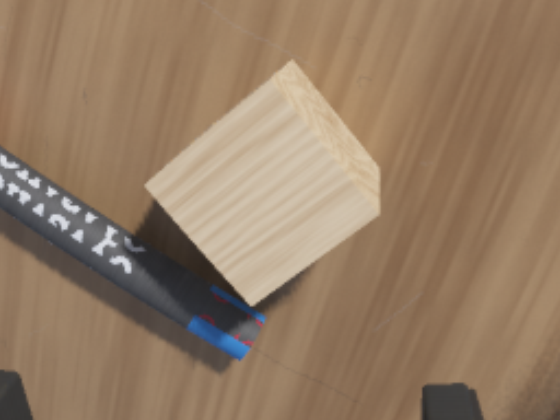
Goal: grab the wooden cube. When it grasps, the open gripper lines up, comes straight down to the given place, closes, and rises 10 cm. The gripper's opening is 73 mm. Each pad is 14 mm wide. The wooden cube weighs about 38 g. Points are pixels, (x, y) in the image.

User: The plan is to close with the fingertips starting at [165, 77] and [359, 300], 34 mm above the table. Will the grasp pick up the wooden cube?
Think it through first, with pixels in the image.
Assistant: Way in: clear.
The fingers overlap it by 6 mm from their tips.
Width at the pads: 39 mm
Once gripped, the pads press on it head-on.
Weight: about 38 g
Center of mass: [271, 175], 0 mm horizontally from the middle of where it's gripped
The pads can hold that.
Answer: Yes
